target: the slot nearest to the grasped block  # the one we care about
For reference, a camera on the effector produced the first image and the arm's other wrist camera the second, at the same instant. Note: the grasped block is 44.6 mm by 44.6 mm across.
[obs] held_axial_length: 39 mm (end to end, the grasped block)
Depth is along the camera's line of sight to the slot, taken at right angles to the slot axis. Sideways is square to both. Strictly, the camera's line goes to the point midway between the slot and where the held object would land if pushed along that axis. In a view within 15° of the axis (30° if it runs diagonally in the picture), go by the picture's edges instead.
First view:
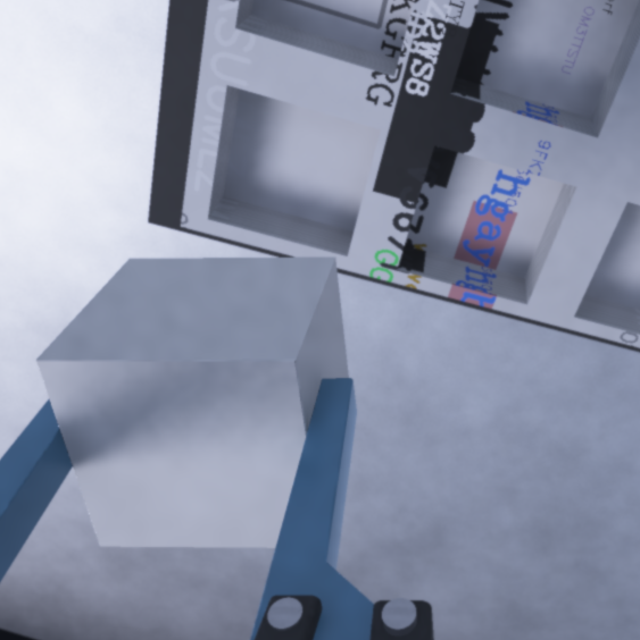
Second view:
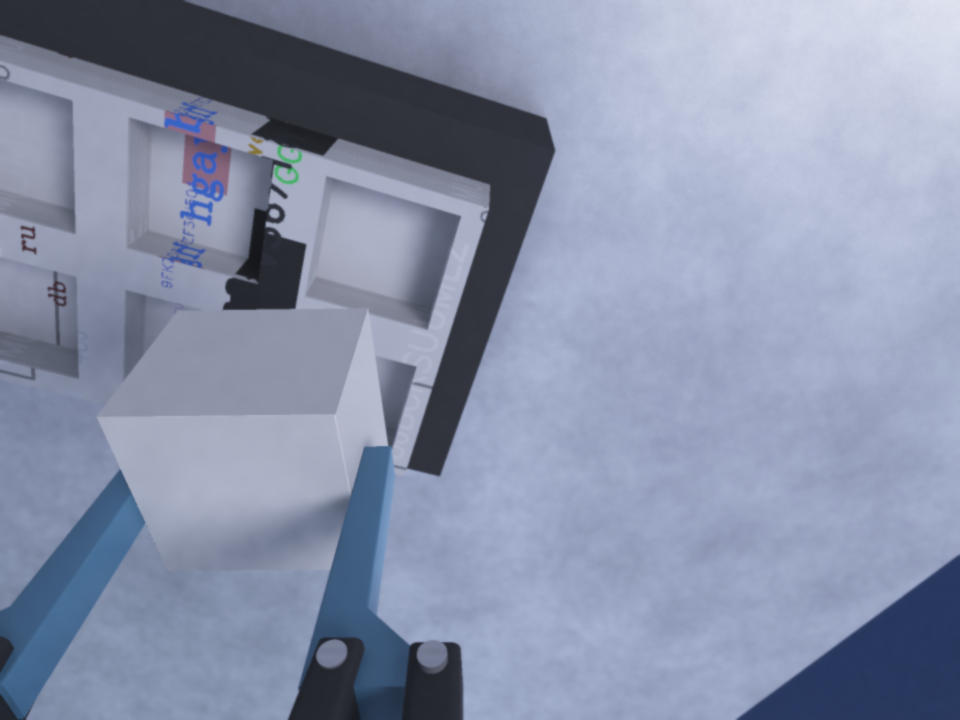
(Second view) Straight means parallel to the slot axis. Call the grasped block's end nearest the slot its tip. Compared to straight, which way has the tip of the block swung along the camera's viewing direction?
Toward the camera
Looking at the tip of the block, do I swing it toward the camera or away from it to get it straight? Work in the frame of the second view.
Away
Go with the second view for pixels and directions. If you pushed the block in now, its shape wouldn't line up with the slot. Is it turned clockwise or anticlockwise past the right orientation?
It's turned anticlockwise past it.
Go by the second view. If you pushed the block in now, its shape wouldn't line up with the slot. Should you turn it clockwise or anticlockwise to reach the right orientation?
Turn it clockwise.
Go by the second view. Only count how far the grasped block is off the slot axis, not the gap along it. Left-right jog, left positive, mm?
-8.8 mm
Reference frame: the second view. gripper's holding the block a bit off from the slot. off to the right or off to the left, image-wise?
to the left
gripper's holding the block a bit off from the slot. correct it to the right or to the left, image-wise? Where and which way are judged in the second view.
to the right
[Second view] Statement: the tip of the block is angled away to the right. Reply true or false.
false
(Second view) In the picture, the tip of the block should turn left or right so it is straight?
right
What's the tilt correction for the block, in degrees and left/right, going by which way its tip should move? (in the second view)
2° right
